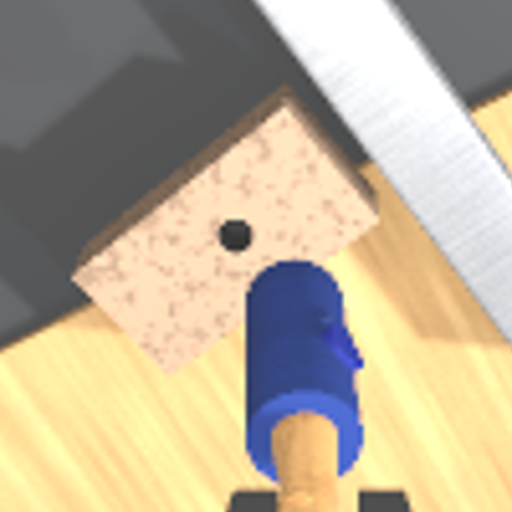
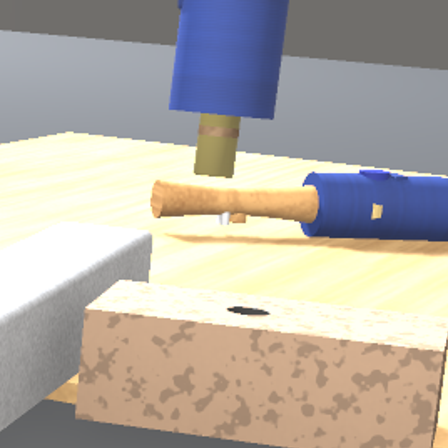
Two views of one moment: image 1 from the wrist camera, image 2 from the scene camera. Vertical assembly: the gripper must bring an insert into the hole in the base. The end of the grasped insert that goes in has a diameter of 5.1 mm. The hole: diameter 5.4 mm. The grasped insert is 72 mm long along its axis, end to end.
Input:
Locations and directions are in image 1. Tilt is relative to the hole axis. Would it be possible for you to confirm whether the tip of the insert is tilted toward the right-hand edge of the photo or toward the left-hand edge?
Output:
It is tilted toward the left-hand edge.
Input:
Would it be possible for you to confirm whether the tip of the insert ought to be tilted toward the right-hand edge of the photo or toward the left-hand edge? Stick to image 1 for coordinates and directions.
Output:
It ought to be tilted toward the right-hand edge.
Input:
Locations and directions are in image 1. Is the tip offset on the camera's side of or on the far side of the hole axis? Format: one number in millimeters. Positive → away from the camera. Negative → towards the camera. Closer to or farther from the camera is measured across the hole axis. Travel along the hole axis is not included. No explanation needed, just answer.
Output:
-1.1
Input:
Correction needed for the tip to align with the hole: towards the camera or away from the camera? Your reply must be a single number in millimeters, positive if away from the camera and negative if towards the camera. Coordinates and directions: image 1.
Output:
1.1
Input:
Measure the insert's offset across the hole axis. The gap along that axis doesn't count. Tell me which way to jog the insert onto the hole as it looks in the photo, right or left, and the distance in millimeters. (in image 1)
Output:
Left, 8.7 millimeters
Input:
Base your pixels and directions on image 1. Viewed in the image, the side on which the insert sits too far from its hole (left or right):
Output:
Right
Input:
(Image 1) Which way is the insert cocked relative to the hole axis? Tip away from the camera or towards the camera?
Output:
Towards
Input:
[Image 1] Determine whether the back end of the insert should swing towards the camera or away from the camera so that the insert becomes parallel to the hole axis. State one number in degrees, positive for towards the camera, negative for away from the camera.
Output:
4.0
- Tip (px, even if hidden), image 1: [291, 276]
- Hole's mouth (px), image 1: [235, 236]
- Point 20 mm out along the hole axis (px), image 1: [227, 289]
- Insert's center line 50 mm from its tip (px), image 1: [309, 500]
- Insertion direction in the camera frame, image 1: [0.00, -0.42, 0.91]
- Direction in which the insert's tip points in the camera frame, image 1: [-0.05, -0.49, 0.87]
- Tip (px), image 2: [213, 176]
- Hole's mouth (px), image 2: [248, 311]
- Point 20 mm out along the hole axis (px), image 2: [265, 153]
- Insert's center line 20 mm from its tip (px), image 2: [233, 17]
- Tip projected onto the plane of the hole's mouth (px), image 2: [200, 297]
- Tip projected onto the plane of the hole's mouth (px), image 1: [293, 235]
